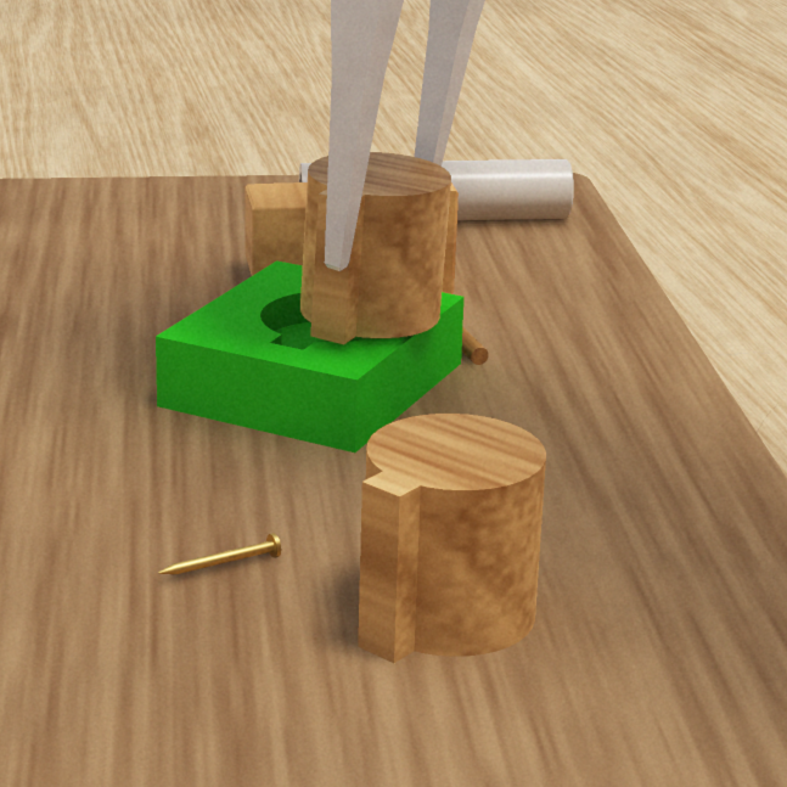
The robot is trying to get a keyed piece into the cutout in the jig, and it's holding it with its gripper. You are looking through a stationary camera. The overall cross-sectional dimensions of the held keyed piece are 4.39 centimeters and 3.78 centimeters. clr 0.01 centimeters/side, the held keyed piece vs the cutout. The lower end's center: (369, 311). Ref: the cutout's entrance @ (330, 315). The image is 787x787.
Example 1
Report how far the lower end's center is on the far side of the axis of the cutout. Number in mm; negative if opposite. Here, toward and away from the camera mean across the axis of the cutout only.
-2.1

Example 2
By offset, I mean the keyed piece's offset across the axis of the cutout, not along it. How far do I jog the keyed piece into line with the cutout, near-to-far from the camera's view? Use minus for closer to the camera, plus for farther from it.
+2.1 mm

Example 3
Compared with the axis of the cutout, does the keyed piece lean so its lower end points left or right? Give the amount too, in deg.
Left, 2°
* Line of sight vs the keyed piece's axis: 69°
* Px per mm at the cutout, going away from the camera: 1.3
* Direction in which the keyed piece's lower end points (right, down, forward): [-0.04, 0.91, 0.41]
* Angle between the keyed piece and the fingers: 5°
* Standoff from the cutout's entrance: 2.3 mm
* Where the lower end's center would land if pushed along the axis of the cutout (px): (369, 319)
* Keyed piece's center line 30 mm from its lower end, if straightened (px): (372, 205)
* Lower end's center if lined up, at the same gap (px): (330, 307)
